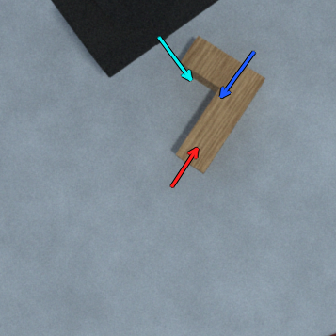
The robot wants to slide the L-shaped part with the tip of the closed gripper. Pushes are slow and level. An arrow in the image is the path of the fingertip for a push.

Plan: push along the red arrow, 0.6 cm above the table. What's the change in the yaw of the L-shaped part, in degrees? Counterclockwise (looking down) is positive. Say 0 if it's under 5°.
0
